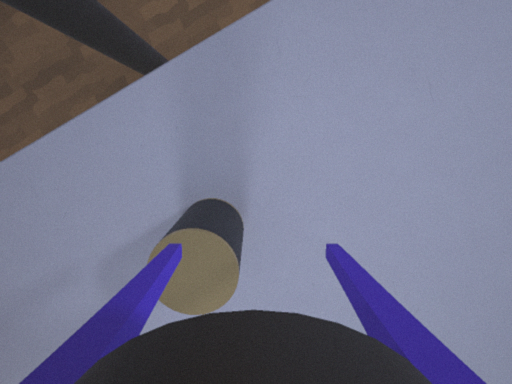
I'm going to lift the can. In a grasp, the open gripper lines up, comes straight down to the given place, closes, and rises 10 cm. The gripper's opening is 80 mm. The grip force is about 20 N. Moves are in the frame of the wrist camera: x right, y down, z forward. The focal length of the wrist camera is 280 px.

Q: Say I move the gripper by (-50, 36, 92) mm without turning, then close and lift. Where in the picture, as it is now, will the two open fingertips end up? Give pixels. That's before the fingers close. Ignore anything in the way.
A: (152, 269) and (243, 269)

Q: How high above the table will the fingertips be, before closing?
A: 88 mm

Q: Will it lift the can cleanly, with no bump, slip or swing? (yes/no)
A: yes

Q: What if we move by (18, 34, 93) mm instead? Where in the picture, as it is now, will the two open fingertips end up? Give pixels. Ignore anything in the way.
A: (229, 266) and (319, 266)

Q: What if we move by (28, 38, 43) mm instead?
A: (237, 291) and (349, 291)

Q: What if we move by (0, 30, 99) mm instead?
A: (210, 260) and (298, 260)

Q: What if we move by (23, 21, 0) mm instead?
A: (222, 286) and (366, 286)

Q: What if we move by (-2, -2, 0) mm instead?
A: (178, 245) and (322, 245)

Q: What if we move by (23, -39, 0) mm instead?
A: (223, 179) and (367, 180)

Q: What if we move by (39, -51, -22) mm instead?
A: (252, 153) and (419, 153)

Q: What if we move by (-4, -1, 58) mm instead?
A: (196, 232) and (301, 232)
